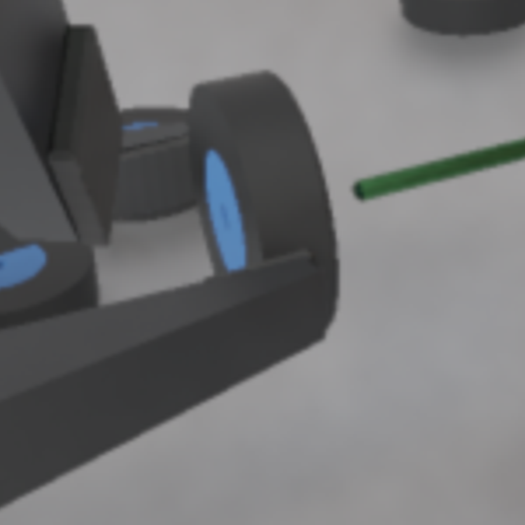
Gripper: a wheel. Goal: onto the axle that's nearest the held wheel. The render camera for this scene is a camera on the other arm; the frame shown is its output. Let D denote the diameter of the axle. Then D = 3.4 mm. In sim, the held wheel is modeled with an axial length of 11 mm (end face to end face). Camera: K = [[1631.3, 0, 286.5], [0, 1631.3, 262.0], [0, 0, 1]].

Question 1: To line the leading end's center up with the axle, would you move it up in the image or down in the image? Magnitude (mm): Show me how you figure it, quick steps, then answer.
Leading end at (295, 202), axle at (355, 192)
Gap along the axis ≈ 9.1 mm
Pushed straight on, it lands at (351, 187)
Its miss has a component of 5.1 px up in the image
Scale that way ≈ 6.59 px/mm
Offset = 5.1 / 6.59 = 0.8 mm
=> 0.8 mm down
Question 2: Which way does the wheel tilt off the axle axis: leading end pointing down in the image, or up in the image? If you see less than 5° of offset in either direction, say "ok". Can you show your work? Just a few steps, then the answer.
Leading end at (295, 202)
10 mm back along its center line: (232, 215)
If it were straight, that would be at (233, 218)
The difference has a component of 2.3 px up in the image
At about 6.71 px/mm, that's 2.3 / 6.71 = 0.3 mm
Its rear end leans asin(0.3 / 10) = 2° that way, so its leading end points down in the image
=> ok
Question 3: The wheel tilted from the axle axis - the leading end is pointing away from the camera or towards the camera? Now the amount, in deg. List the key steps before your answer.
If it were straight, the wheel would be seen about 73° from end-on
It's seen about 76° from end-on
Its rear end leans 76 - 73 = 3° away from the camera, so its leading end points towards the camera
=> 3° towards
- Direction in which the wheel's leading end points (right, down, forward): [0.95, -0.22, 0.23]
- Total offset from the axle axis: 1.4 mm
